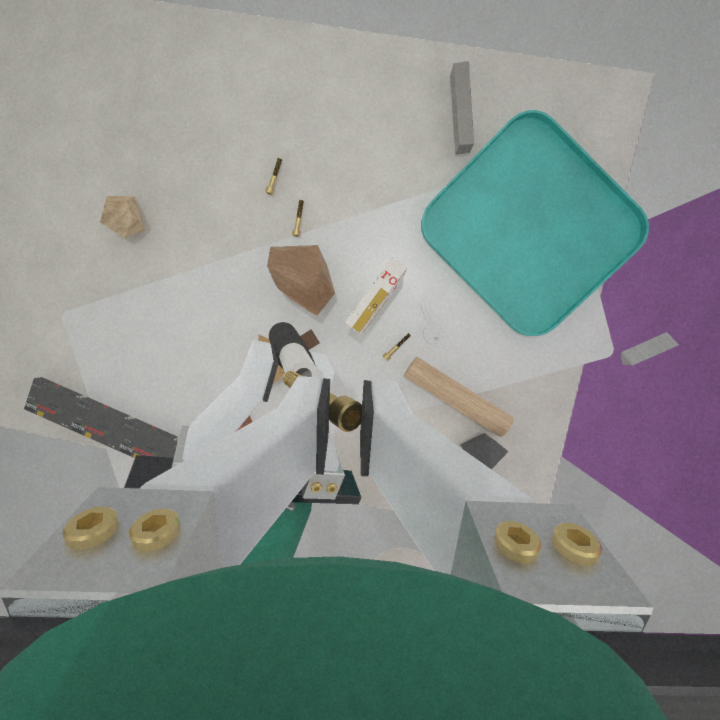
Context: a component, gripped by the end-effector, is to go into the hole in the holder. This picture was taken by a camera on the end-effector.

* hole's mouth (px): (303,375)
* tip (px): (289,378)
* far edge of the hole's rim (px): (306,383)
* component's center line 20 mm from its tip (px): (317,395)
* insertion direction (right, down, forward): [-0.32, -0.32, 0.89]
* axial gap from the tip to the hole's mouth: 2 mm
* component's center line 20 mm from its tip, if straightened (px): (299,401)
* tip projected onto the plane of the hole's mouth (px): (288,376)
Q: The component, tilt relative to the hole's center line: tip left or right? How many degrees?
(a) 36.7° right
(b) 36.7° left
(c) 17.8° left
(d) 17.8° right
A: c
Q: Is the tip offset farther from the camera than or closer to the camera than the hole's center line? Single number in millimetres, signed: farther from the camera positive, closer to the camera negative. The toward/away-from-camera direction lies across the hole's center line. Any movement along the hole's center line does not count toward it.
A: -2
